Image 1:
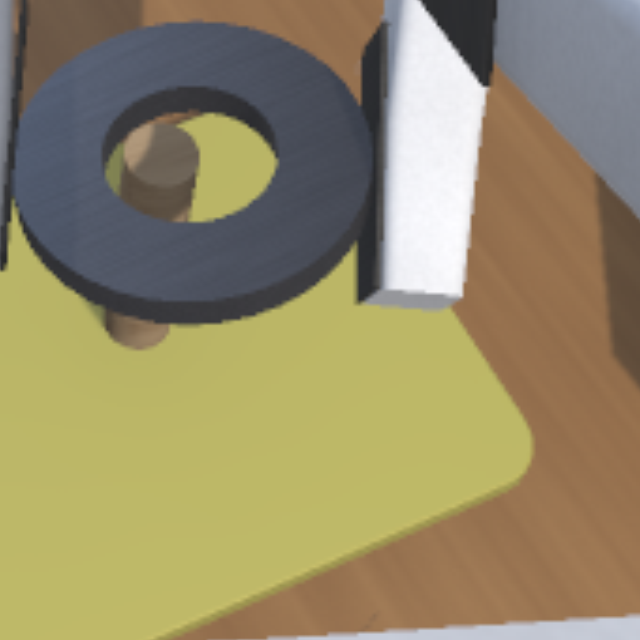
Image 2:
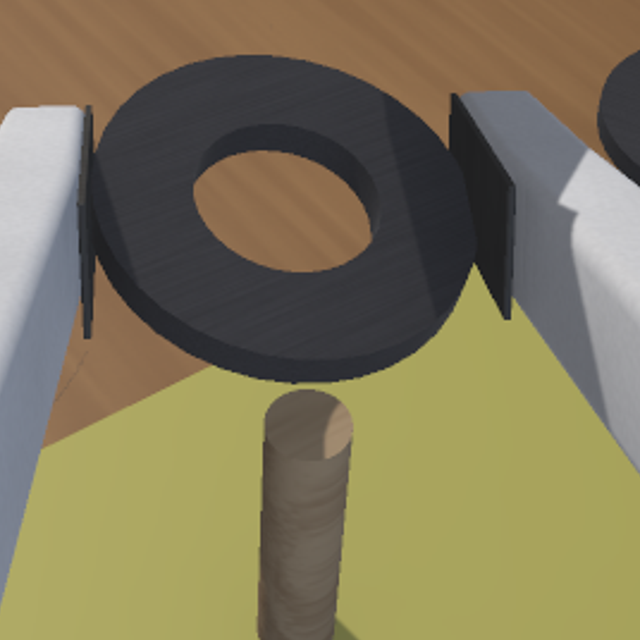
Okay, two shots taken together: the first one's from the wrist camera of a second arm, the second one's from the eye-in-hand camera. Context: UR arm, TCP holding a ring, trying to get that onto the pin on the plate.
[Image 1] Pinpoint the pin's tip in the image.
(161, 154)
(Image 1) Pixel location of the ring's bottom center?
(191, 177)
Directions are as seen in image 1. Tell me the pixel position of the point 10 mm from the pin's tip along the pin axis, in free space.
(168, 110)
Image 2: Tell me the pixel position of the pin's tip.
(308, 424)
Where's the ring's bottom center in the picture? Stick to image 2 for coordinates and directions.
(279, 221)
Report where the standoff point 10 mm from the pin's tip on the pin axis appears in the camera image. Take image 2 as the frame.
(312, 367)
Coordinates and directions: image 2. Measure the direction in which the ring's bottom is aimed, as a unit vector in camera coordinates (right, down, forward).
[-0.19, 0.68, 0.71]
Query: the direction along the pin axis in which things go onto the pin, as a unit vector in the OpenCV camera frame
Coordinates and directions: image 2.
[-0.02, 0.75, 0.66]
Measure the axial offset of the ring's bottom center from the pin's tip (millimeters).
17.4 mm
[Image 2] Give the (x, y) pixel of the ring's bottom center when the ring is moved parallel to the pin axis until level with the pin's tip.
(275, 323)
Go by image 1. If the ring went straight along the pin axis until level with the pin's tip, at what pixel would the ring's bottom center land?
(178, 254)
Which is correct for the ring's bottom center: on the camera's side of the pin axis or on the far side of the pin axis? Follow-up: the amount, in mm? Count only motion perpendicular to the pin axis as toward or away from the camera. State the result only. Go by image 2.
Far side, 14.6 mm
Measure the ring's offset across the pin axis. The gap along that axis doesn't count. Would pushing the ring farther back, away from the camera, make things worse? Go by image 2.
Yes
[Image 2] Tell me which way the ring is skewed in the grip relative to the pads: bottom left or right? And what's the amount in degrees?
Left, 9°
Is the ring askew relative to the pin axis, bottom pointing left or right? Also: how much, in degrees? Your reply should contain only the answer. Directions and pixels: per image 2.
Left, 10°
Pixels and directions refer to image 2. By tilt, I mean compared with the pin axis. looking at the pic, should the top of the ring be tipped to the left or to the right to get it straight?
left
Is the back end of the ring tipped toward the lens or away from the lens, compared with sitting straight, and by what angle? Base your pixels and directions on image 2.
Toward the lens, 4°
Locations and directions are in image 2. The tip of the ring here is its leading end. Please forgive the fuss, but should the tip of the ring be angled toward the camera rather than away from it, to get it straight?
Yes
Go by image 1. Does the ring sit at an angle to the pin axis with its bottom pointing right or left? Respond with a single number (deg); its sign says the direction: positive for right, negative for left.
10
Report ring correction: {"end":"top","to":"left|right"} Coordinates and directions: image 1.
{"end":"top","to":"right"}
